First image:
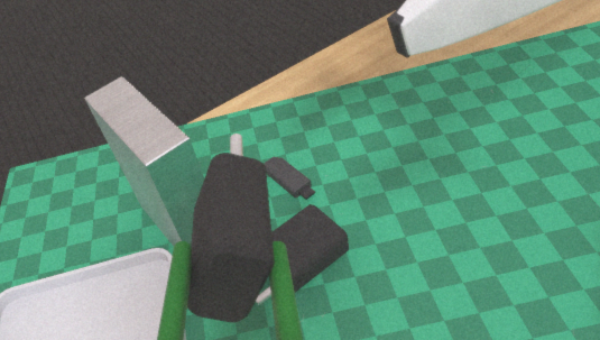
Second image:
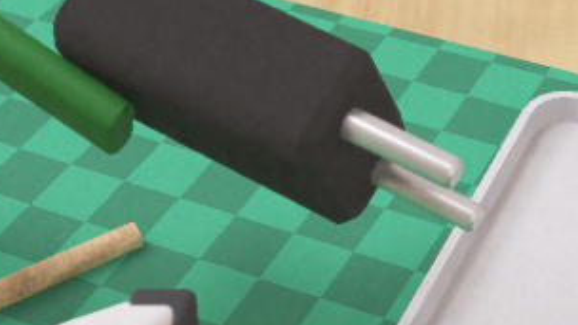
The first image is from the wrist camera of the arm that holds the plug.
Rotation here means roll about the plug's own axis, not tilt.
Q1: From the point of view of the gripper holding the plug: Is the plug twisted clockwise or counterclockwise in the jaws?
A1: Clockwise

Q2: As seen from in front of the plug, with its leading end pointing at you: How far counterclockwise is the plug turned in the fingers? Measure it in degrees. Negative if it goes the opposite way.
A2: 17

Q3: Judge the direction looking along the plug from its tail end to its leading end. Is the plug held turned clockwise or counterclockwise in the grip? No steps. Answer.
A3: Clockwise

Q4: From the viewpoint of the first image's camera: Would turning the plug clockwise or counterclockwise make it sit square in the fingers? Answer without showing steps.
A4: Counterclockwise

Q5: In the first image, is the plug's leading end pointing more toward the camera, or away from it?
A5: Away
